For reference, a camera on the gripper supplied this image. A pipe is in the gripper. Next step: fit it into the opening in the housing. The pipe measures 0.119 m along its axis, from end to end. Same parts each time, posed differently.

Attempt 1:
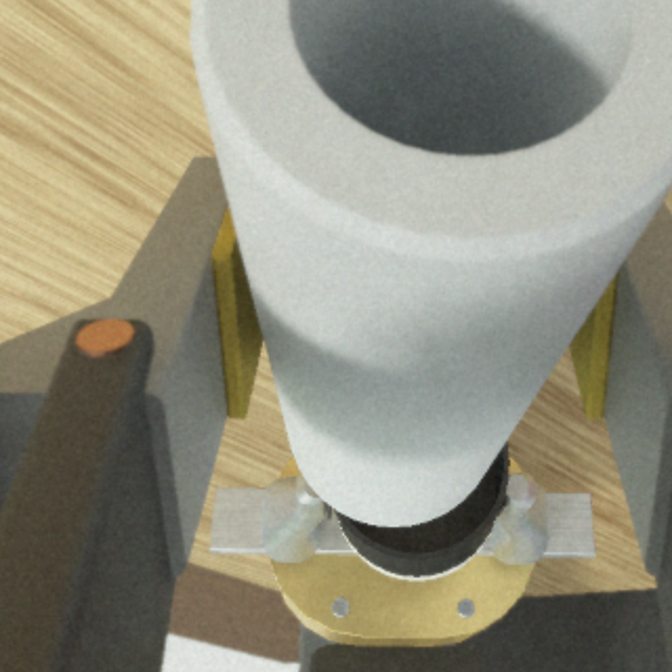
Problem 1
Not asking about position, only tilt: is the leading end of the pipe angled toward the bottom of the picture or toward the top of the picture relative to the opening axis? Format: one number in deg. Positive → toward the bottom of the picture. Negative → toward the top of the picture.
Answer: -2
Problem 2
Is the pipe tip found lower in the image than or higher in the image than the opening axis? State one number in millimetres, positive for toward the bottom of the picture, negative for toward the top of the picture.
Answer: 4.2
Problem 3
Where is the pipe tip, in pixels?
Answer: [393, 415]

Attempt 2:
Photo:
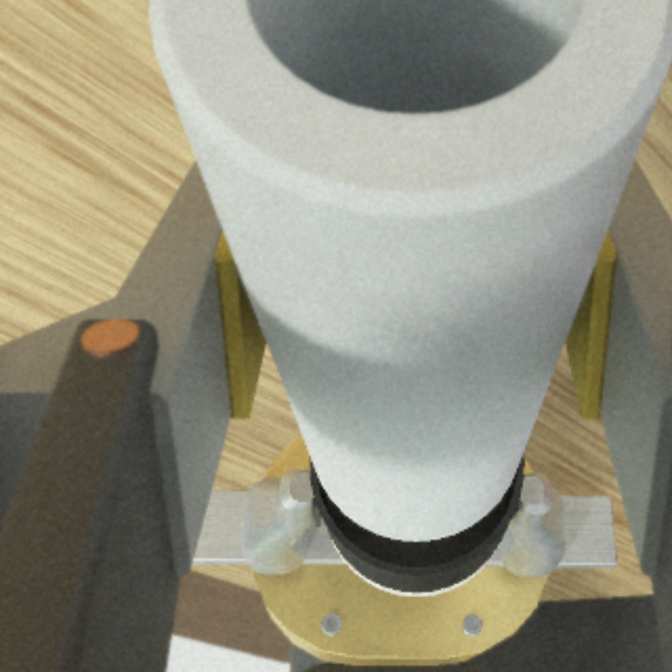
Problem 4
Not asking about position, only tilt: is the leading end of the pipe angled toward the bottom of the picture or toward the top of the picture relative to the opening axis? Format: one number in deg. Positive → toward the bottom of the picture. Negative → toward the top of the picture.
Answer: 0
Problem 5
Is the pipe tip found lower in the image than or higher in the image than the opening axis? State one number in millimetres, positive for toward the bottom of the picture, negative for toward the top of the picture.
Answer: -0.3
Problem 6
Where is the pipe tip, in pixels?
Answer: [416, 429]

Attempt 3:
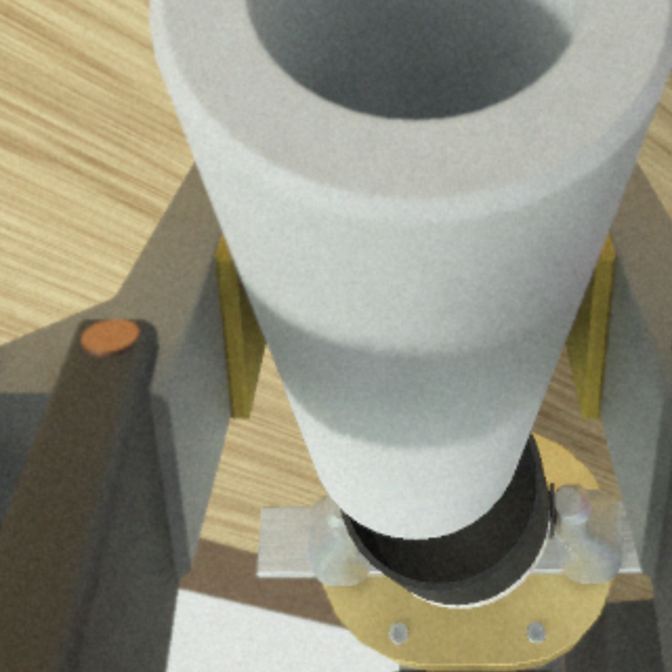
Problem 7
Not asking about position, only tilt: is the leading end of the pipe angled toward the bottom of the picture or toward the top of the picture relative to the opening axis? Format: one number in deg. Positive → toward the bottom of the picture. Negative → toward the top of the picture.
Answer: 0
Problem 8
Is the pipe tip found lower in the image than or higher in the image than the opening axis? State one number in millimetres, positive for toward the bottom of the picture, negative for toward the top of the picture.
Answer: -2.5
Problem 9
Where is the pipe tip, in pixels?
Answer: [415, 427]

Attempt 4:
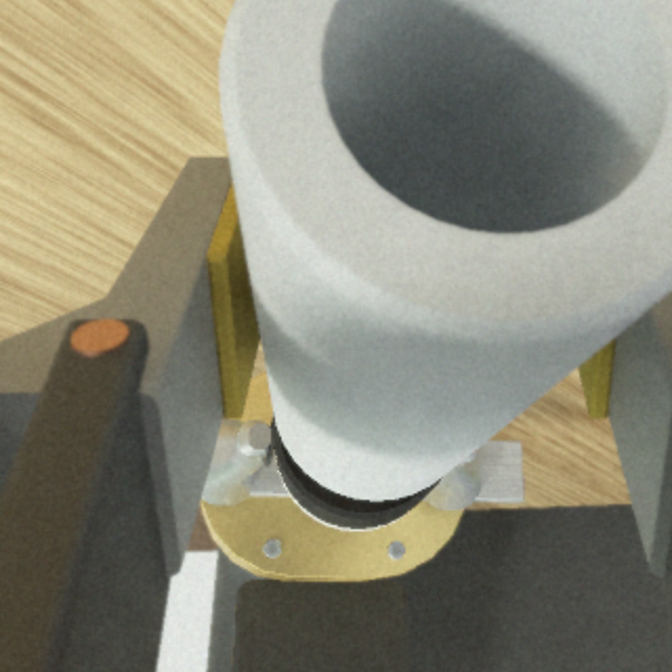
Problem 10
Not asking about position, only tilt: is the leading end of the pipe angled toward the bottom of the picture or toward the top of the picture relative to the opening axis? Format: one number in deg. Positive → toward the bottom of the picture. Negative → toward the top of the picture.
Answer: -1
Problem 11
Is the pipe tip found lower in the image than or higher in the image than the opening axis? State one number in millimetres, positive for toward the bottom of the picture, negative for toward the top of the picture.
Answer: 3.0
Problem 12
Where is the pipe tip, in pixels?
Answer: [377, 391]

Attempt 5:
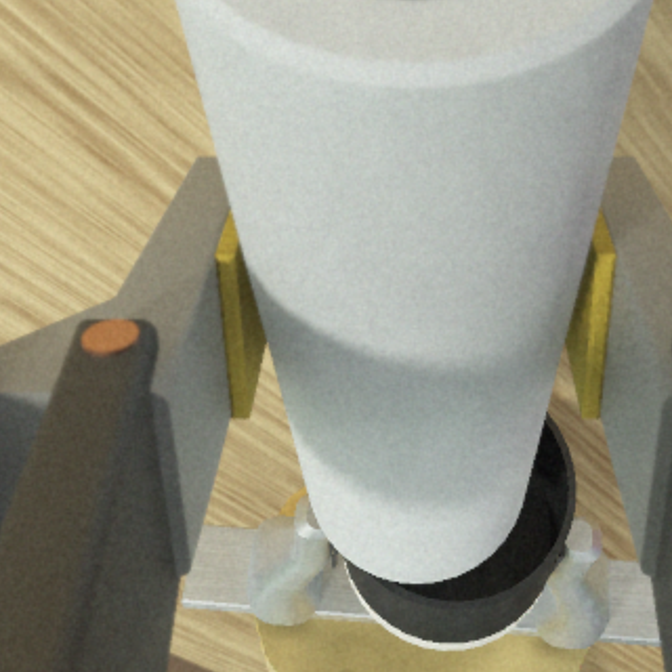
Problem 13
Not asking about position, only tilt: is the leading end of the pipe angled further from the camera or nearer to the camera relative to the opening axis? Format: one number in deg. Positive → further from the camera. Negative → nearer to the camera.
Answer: -1
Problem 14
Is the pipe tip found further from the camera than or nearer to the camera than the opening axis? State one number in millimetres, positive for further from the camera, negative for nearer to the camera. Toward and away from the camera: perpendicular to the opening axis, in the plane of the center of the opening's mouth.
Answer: 1.0
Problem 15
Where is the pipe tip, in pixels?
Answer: [416, 468]

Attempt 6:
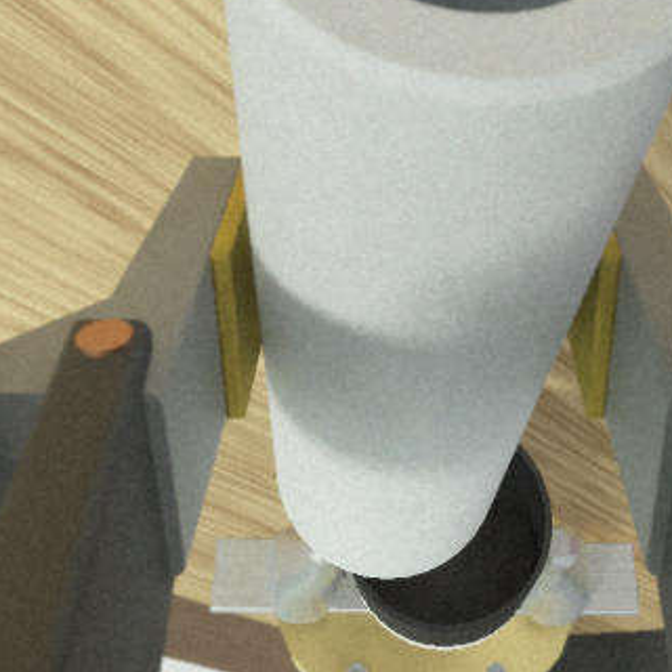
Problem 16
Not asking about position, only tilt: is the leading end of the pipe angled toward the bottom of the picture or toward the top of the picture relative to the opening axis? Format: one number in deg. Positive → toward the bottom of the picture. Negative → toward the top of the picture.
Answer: 5
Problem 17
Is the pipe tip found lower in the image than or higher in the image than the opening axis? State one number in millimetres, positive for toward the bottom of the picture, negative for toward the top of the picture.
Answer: -2.5
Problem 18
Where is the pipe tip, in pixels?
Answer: [387, 464]
